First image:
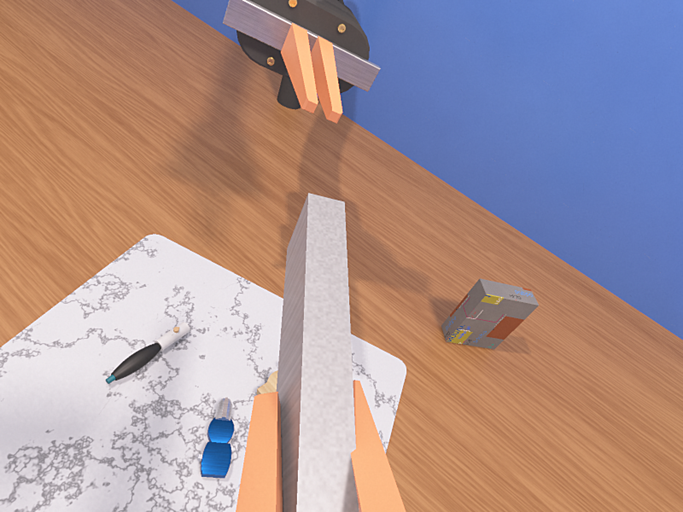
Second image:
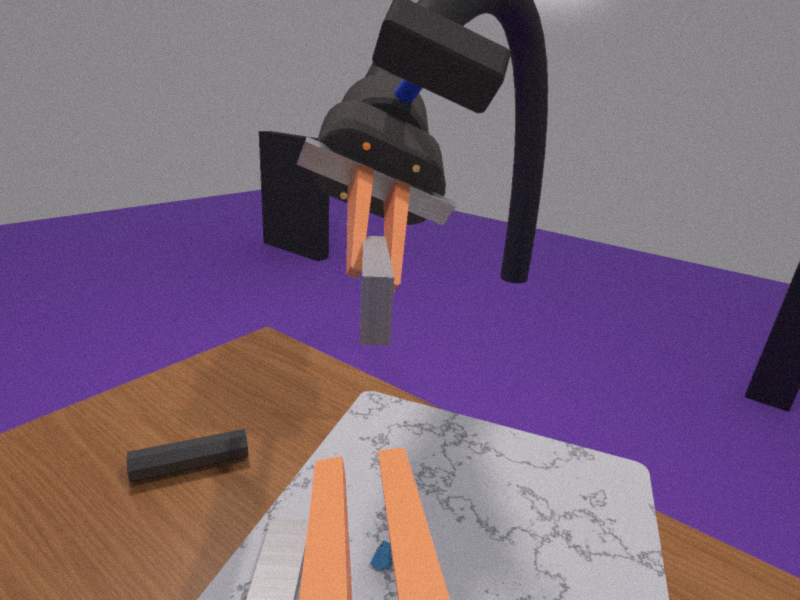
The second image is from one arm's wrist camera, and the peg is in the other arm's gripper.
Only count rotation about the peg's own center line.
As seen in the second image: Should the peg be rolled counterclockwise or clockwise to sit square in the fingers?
Clockwise
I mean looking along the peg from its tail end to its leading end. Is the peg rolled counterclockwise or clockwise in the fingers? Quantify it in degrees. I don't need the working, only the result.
20 degrees clockwise
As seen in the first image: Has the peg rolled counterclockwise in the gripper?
No
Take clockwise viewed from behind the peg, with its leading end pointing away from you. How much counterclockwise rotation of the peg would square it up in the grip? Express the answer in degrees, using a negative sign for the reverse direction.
20
